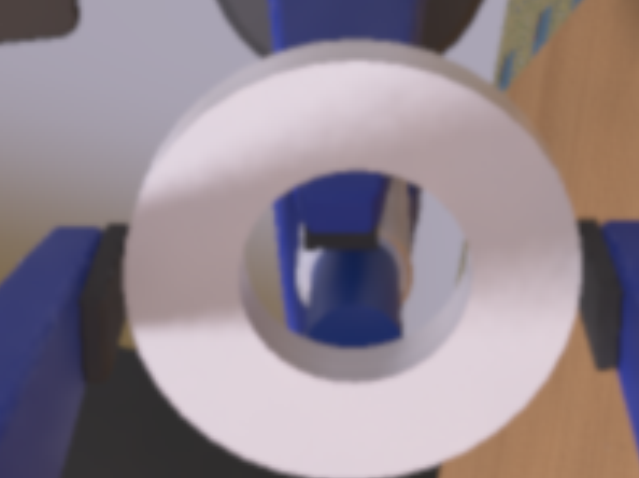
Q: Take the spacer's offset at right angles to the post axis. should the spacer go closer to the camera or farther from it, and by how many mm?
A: farther from the camera, 12.5 mm
